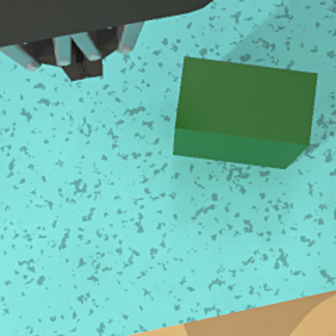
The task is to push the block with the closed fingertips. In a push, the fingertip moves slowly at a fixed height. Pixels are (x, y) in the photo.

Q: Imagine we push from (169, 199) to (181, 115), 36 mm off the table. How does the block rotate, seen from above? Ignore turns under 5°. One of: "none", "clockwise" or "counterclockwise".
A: clockwise
